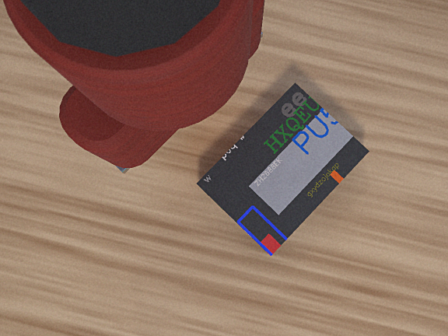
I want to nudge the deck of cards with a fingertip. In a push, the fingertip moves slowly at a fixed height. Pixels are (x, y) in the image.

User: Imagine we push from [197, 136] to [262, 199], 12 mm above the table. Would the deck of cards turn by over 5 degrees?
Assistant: Yes.
